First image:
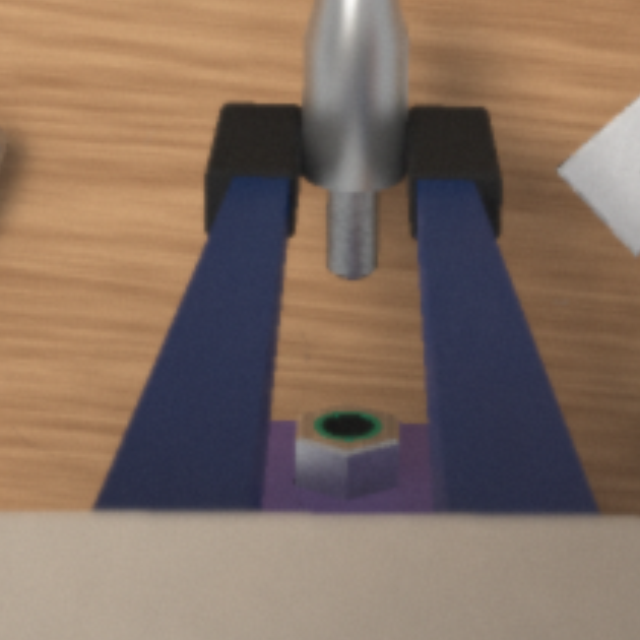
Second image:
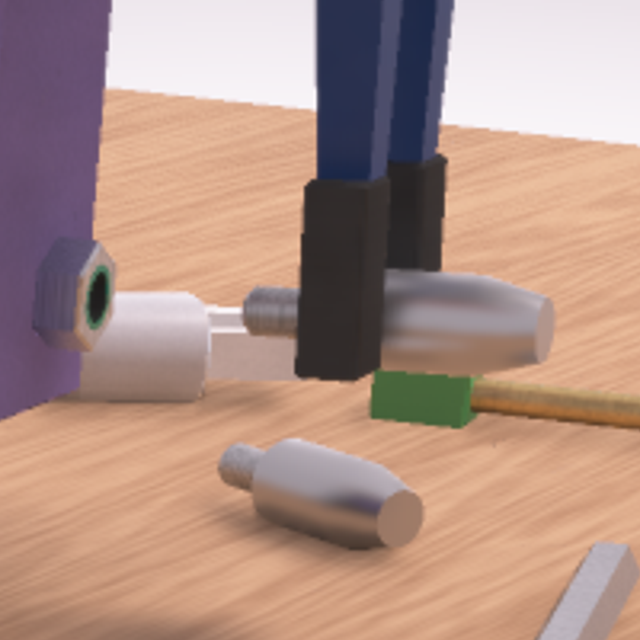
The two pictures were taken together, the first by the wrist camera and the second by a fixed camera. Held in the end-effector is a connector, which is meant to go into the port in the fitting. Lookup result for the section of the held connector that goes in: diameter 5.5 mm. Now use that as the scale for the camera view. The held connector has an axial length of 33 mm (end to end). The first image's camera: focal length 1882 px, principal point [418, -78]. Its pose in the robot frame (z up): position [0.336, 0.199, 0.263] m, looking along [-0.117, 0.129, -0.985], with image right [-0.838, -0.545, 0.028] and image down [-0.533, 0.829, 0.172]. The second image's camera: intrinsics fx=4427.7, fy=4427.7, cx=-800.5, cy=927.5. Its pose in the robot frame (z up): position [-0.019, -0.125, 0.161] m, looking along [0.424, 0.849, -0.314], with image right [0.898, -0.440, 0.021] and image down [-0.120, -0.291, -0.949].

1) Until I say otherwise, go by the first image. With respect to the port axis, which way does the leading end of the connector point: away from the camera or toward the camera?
Away

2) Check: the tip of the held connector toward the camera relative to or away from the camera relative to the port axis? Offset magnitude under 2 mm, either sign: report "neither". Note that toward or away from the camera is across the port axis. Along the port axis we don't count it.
neither

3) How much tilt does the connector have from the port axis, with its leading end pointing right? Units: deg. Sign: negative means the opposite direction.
0

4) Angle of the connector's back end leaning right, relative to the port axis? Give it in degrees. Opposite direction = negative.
0

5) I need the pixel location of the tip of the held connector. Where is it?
[351, 272]

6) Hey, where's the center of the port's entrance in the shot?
[347, 425]

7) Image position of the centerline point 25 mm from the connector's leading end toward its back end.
[356, 43]

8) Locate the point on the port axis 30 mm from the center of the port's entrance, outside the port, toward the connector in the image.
[355, 155]

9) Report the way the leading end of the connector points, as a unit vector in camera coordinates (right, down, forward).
[-0.03, 0.98, 0.22]

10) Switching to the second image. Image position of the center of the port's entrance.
[98, 297]

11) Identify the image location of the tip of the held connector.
[247, 310]

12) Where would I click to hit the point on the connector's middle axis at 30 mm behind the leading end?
[519, 328]

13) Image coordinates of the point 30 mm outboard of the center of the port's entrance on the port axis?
[358, 328]

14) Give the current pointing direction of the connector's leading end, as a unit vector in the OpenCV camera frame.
[-0.85, -0.14, 0.52]

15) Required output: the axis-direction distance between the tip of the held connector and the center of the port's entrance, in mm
17.4 mm

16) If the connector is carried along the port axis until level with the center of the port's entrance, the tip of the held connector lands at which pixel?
[98, 292]

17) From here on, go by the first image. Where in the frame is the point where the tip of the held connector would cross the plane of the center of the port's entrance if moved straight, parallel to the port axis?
[347, 428]

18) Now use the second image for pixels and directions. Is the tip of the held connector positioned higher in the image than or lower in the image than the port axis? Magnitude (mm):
Higher, 0.6 mm

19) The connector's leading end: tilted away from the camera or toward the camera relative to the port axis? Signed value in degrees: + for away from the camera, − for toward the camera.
0

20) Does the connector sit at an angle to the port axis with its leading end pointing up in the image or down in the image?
Down
